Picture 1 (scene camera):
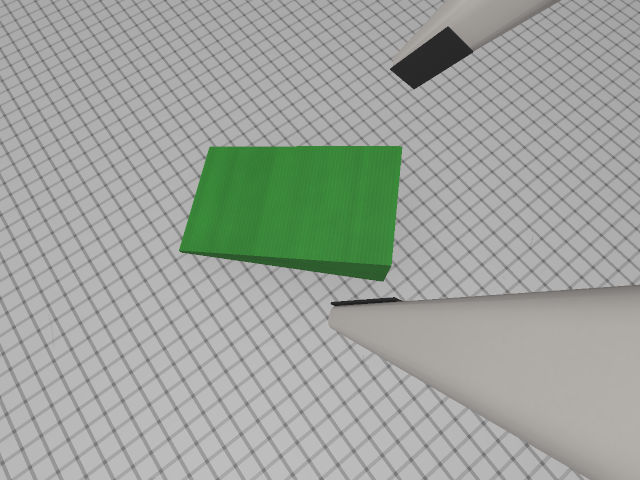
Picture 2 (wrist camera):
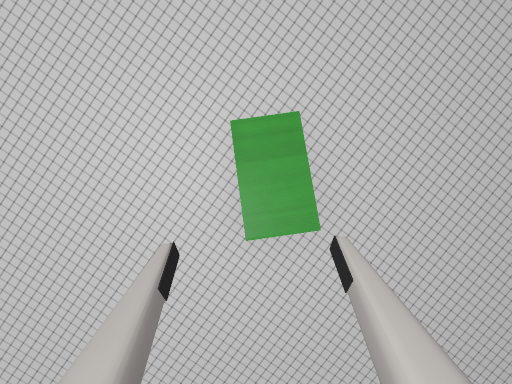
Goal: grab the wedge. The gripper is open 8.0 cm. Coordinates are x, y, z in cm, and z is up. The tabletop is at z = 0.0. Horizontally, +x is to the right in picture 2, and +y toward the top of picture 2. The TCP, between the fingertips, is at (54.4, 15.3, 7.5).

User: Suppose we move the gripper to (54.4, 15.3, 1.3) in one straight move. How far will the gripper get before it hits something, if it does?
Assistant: About 4.9 cm
